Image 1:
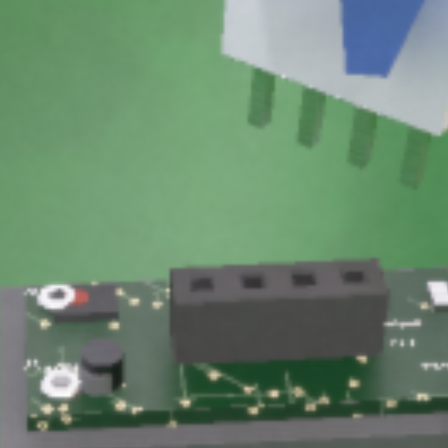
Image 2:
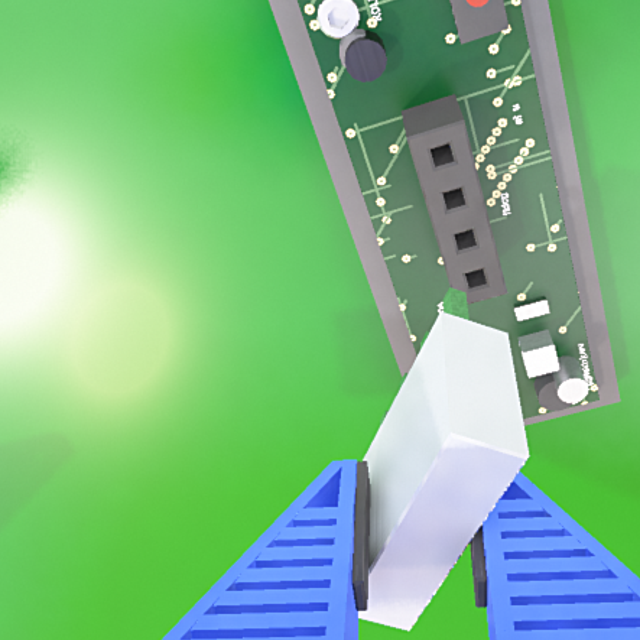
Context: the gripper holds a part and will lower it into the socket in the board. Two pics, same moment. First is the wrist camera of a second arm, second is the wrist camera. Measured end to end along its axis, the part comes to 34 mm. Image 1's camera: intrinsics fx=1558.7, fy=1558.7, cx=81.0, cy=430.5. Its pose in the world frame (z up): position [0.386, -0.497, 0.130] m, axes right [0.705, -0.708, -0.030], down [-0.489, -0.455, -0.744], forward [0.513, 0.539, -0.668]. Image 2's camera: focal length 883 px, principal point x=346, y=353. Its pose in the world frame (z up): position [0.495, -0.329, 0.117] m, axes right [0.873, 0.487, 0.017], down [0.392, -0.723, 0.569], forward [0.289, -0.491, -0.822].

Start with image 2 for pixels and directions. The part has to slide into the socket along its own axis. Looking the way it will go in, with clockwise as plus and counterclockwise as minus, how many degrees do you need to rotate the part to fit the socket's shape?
-38°
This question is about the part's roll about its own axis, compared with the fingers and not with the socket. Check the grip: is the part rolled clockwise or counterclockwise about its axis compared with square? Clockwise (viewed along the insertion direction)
clockwise
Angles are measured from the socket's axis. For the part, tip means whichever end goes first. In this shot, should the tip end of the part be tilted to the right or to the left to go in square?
It should be tilted to the left.
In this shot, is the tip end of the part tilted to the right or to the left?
It's tilted to the right.
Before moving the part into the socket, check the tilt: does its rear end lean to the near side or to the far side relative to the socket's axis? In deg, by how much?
2 degrees to the far side
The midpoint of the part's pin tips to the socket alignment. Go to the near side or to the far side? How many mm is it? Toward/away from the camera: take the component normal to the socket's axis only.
5 mm to the near side
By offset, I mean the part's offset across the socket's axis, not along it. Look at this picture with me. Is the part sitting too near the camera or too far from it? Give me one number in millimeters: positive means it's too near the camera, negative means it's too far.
-5 mm
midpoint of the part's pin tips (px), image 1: x=333, y=151
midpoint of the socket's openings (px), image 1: x=278, y=279
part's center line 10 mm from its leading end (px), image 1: x=342, y=90
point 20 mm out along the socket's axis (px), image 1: x=285, y=170
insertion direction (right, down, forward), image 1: [0.03, 0.74, 0.67]
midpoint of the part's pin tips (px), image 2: x=420, y=360
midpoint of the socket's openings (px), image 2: x=460, y=221
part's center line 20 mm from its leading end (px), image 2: x=424, y=457
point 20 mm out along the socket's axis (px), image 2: x=476, y=280
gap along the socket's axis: 30 mm
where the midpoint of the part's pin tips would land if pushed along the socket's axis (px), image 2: x=405, y=261
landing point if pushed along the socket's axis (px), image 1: x=318, y=320
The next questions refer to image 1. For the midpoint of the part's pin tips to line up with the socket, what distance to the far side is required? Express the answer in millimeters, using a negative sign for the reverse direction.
10
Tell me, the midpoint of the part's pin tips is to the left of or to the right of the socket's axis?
right
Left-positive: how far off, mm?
-7 mm
